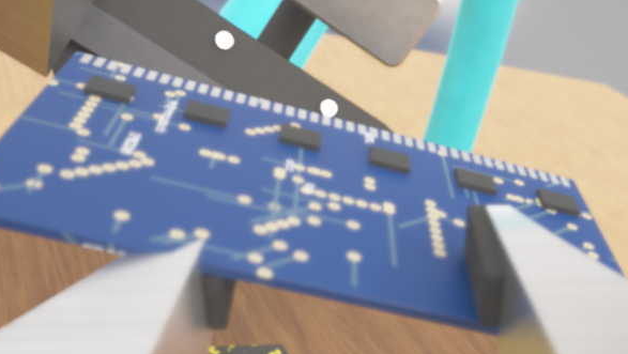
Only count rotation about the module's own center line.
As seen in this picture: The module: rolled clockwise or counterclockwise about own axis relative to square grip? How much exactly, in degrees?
clockwise, 16 deg
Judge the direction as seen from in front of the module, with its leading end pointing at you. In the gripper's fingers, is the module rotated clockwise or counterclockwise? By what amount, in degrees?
counterclockwise, 16 deg
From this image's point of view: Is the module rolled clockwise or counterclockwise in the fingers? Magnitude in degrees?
clockwise, 16 deg
